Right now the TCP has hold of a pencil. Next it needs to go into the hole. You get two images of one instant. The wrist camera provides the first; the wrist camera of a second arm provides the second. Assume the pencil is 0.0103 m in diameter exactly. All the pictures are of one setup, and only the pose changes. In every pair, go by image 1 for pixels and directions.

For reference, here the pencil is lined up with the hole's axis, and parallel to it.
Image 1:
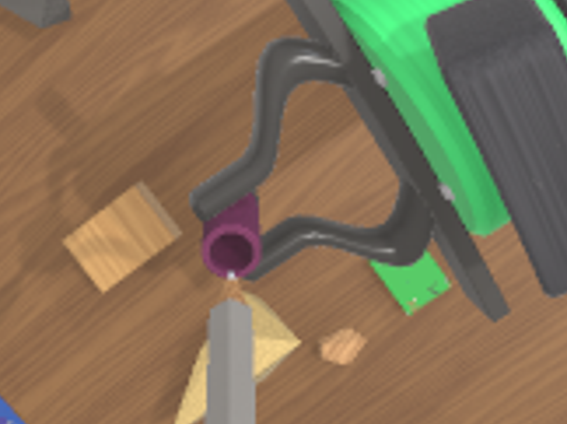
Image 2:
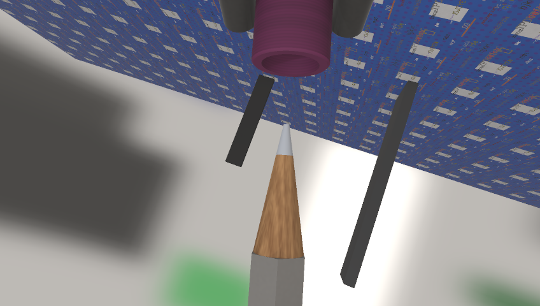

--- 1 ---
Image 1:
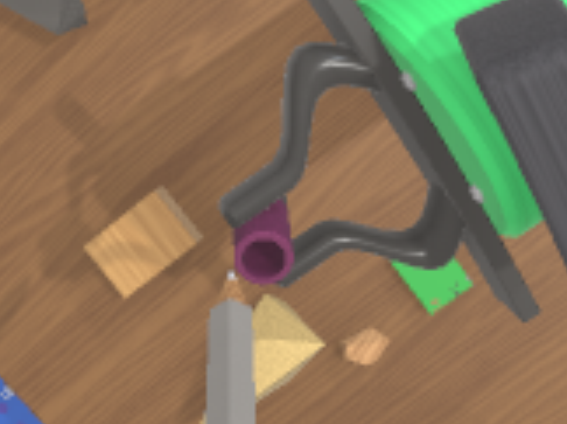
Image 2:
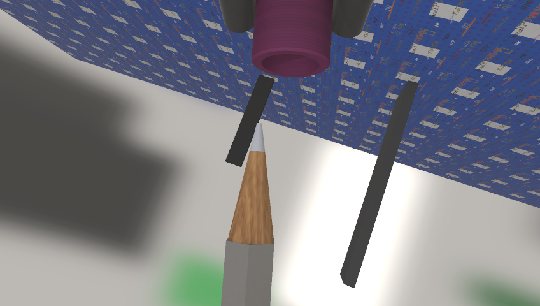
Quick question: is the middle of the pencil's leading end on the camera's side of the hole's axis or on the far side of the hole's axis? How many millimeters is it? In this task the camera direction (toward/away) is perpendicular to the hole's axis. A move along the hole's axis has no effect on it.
Camera's side, 2 mm
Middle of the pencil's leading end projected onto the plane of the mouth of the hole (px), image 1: [231, 254]
